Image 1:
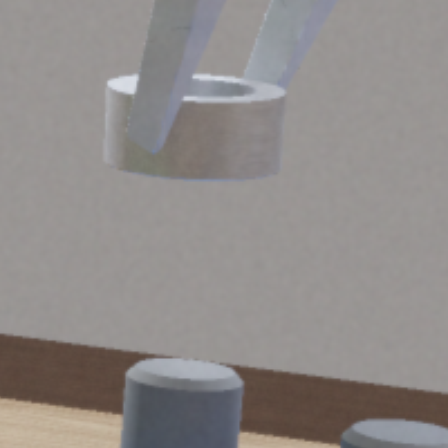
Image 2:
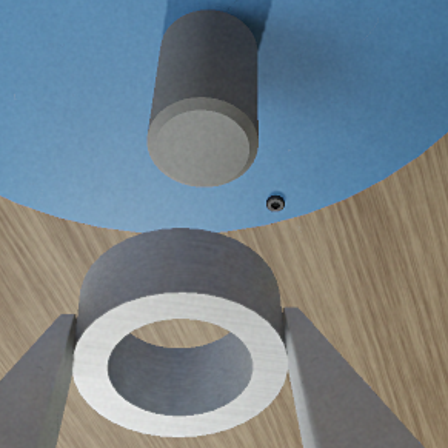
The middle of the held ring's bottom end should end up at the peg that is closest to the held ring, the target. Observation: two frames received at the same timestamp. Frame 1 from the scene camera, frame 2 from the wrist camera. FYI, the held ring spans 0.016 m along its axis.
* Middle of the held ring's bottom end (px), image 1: [192, 164]
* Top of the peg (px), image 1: [185, 368]
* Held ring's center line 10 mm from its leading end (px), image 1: [195, 117]
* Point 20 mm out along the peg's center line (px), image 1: [193, 275]
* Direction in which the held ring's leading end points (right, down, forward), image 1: [-0.05, 0.98, 0.17]
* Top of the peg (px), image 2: [202, 149]
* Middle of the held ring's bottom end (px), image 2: [180, 302]
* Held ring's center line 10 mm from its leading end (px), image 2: [180, 342]
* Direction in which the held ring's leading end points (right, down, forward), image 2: [-0.02, -0.60, 0.80]
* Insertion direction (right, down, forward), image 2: [0.04, -0.60, 0.80]
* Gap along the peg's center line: 43 mm
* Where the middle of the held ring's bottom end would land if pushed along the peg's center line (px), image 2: [191, 163]
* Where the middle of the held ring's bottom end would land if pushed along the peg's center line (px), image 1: [176, 364]
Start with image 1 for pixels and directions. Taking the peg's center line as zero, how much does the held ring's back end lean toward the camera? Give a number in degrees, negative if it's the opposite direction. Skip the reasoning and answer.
3
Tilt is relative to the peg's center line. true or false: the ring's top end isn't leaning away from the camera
true
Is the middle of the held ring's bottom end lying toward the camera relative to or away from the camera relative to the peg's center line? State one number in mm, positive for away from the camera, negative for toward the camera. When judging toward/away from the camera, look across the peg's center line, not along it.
4
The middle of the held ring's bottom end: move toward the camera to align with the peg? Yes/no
Yes
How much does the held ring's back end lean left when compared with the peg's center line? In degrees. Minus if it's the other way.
2
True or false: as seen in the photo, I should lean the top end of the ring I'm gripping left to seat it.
False
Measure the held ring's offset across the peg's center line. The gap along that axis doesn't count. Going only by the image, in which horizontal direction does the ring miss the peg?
Leftward
